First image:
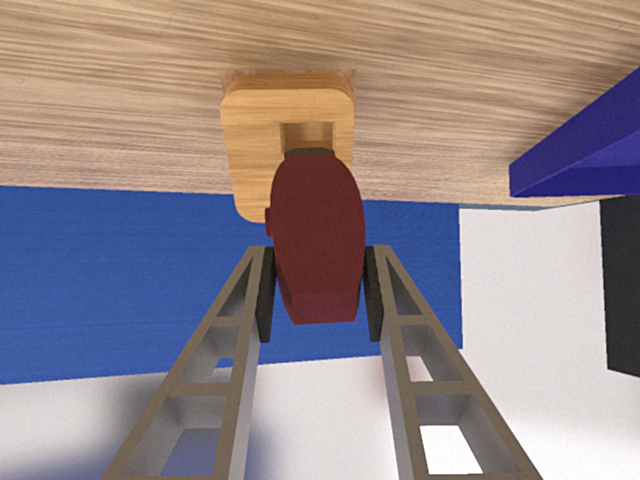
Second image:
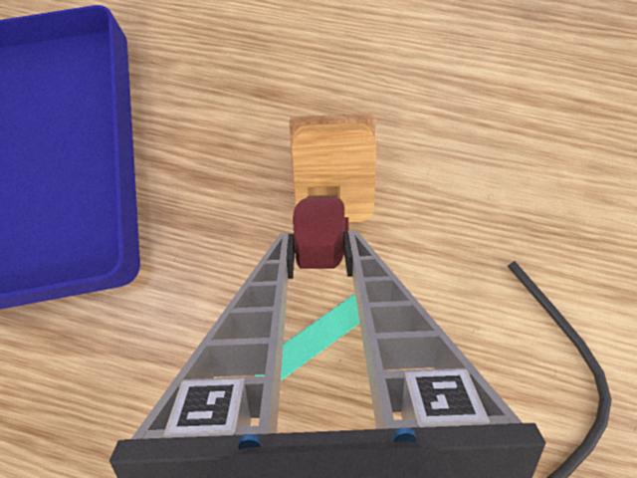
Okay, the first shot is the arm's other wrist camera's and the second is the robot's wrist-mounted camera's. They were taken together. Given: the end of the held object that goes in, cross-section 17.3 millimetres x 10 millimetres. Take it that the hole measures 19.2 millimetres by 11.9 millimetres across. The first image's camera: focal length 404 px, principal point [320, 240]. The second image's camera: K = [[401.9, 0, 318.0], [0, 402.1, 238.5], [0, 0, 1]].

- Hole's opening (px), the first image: [307, 138]
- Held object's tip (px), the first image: [308, 154]
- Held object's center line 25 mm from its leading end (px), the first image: [312, 195]
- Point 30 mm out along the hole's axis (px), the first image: [306, 180]
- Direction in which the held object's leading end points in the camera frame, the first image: [-0.08, -0.68, 0.73]
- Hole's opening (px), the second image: [323, 196]
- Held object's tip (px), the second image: [323, 200]
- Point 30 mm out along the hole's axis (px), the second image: [325, 218]
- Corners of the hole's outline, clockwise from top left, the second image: [307, 188], [338, 186], [339, 204], [308, 205]
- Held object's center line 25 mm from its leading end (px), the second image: [321, 216]
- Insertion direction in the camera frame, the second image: [-0.02, -0.49, 0.87]
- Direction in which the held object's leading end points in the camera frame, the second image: [0.05, -0.44, 0.89]
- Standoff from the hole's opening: 9.3 mm
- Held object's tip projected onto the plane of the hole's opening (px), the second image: [322, 193]
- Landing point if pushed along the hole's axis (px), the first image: [309, 142]

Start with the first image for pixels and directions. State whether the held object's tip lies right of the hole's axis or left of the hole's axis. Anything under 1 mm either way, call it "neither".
neither

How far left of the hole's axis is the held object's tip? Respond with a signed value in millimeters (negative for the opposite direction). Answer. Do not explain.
-0.5

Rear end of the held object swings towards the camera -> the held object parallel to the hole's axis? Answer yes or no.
Yes

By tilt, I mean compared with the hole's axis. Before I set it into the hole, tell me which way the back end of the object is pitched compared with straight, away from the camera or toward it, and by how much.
Away from the camera by 3°

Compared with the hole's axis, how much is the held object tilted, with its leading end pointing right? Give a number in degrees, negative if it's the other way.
-4

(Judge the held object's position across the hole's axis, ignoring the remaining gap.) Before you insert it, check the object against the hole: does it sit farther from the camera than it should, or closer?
Farther

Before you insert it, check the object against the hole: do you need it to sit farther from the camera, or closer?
Closer
